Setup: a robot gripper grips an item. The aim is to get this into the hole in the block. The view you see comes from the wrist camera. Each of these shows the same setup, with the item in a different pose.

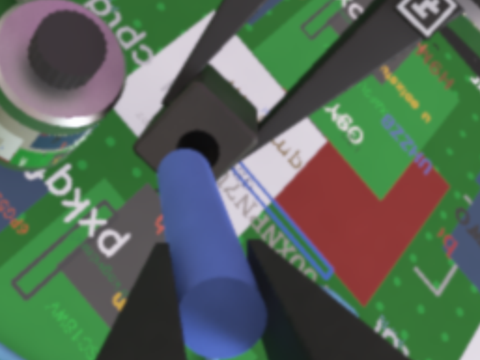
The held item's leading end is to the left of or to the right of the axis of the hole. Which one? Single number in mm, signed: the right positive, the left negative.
0

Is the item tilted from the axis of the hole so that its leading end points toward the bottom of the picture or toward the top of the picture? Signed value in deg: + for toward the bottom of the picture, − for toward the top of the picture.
-0.3

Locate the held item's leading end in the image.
[184, 174]

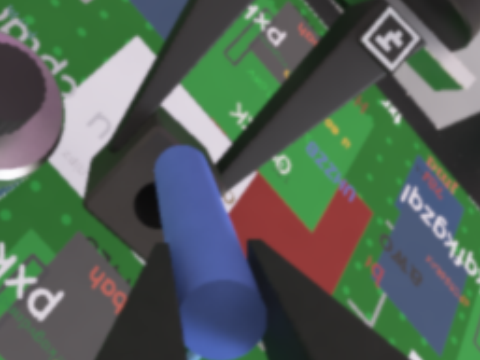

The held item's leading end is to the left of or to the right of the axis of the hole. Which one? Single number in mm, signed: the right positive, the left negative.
8

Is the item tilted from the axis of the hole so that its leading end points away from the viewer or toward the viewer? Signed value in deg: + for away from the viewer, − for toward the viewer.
-2.5

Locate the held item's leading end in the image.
[181, 170]

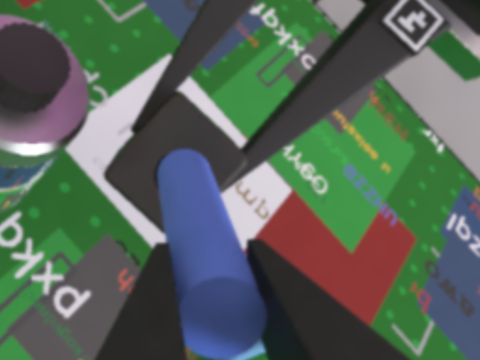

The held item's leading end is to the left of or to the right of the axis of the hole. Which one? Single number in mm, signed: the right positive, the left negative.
1

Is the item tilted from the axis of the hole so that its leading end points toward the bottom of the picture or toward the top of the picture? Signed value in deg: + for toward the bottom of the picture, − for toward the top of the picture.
-8.2

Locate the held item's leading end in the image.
[184, 174]

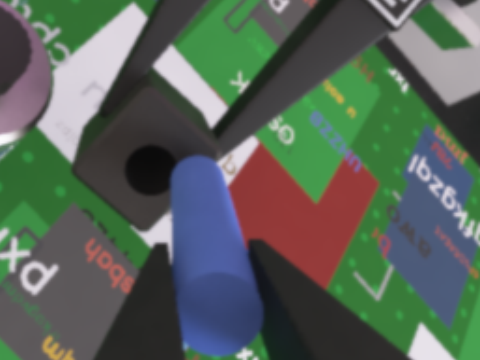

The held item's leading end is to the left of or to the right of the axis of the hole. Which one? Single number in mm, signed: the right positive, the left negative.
12

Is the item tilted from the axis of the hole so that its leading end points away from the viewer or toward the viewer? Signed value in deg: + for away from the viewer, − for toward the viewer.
2.6

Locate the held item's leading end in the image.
[197, 181]

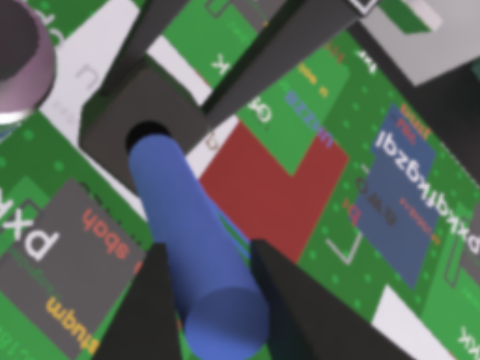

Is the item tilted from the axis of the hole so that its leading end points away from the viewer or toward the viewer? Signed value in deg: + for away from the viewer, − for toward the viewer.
-3.7

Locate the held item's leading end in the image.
[155, 160]

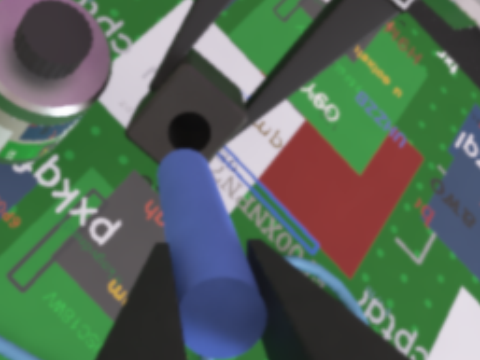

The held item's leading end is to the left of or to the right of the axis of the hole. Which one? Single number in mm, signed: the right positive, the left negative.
0

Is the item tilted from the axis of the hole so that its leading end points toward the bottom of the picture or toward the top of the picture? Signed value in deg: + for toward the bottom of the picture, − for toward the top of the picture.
0.4

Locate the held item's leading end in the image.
[184, 174]

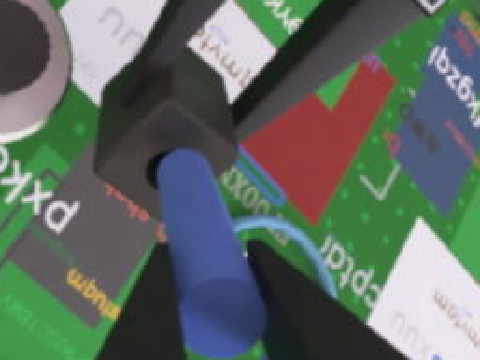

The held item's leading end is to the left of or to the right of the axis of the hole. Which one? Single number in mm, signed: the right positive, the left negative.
4

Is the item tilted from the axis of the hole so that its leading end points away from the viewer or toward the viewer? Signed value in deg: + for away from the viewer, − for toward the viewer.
18.0

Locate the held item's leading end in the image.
[184, 174]

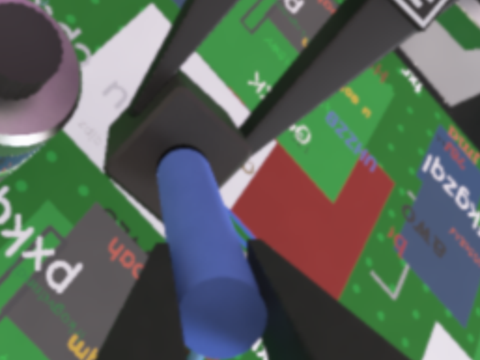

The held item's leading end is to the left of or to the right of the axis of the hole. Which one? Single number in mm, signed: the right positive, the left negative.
0

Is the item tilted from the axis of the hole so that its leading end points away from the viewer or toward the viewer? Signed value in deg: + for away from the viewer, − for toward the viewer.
0.0

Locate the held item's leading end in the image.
[184, 174]
